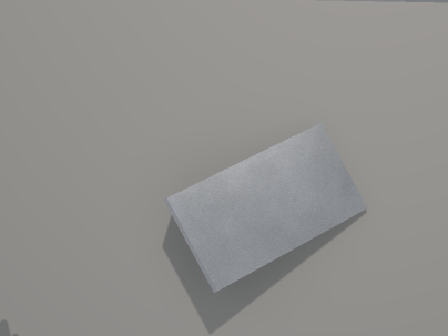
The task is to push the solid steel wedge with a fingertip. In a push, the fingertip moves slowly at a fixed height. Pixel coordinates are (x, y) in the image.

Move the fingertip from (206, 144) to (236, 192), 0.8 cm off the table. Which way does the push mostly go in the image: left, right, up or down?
down

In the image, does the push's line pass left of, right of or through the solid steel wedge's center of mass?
Through it

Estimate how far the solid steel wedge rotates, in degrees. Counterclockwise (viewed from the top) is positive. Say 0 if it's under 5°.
0
